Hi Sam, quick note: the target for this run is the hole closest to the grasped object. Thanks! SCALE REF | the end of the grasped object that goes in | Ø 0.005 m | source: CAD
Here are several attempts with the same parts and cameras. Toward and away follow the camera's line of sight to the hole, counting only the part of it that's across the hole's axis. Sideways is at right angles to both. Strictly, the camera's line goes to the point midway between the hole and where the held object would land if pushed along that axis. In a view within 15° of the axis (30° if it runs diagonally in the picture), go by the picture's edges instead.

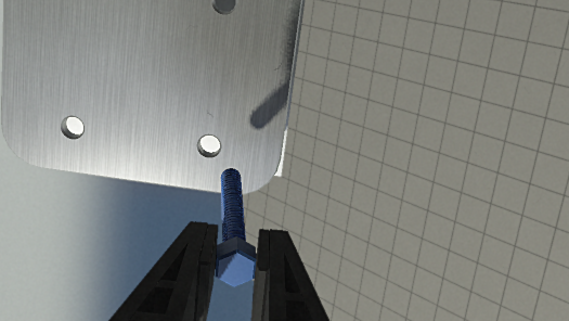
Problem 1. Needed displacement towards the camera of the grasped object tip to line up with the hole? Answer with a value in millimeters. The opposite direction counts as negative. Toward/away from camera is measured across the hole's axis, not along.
+0.2
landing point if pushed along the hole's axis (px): (236, 157)
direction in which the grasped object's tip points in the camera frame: [-0.05, -0.41, 0.91]

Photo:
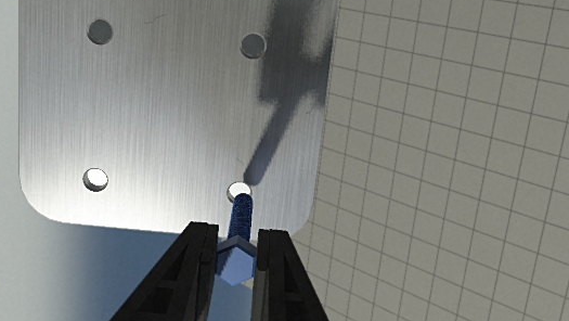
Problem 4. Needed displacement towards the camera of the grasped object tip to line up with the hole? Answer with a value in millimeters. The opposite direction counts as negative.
-0.2
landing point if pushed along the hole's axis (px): (244, 193)
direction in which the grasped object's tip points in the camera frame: [0.04, -0.22, 0.97]

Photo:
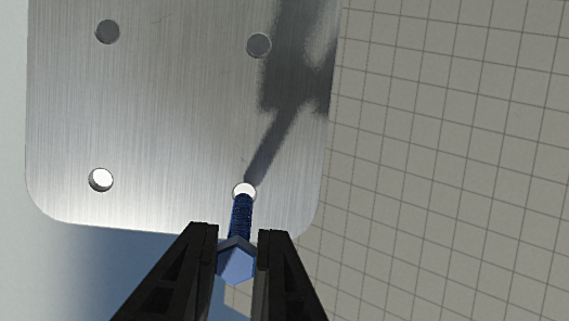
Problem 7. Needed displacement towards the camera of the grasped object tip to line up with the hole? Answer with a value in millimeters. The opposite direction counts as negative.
0.0
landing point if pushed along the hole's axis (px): (244, 194)
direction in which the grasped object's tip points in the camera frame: [0.04, -0.22, 0.97]

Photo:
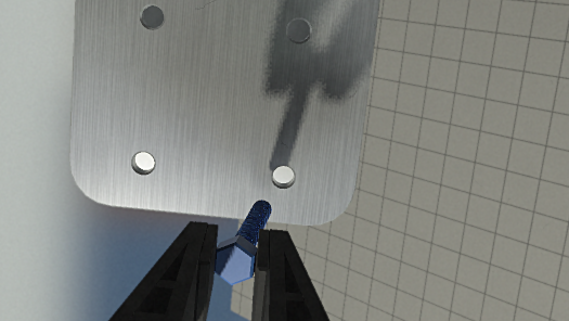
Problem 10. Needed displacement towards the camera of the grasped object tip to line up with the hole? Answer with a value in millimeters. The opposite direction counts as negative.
+4.8
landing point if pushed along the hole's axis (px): (262, 194)
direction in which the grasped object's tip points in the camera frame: [0.17, -0.17, 0.97]

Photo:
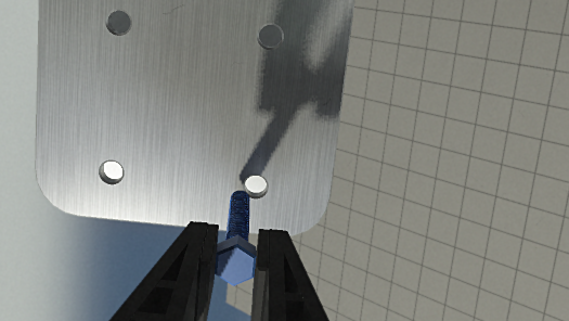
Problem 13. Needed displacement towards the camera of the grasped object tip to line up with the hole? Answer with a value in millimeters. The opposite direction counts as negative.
+1.8
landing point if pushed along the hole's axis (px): (241, 191)
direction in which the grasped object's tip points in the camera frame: [0.01, -0.24, 0.97]

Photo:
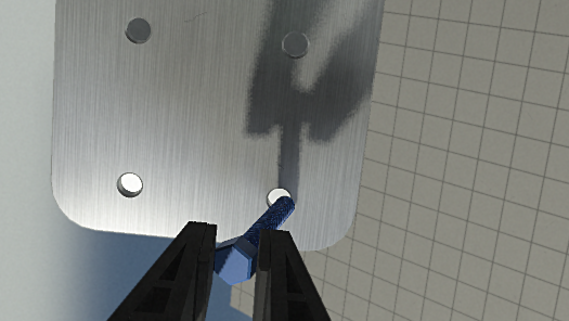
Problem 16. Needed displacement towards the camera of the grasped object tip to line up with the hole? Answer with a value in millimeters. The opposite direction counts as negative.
+1.0
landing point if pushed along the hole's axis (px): (285, 203)
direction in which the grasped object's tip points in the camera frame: [0.33, -0.21, 0.92]

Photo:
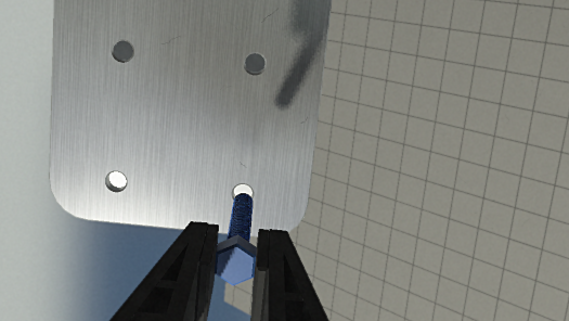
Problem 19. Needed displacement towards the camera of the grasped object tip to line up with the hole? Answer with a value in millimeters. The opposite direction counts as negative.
-7.7
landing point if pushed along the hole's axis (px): (247, 168)
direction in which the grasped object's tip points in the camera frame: [0.04, -0.22, 0.97]

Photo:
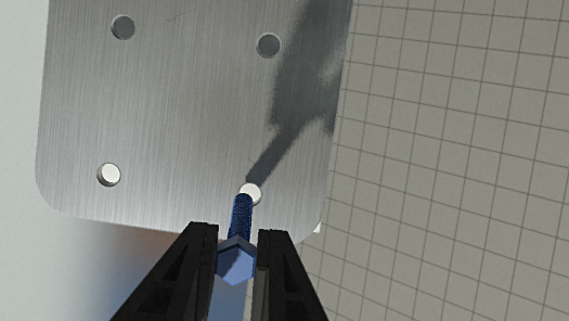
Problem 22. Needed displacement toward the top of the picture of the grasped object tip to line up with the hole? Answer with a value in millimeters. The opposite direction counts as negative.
+0.4
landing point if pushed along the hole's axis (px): (245, 196)
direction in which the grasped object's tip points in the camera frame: [0.04, -0.22, 0.97]
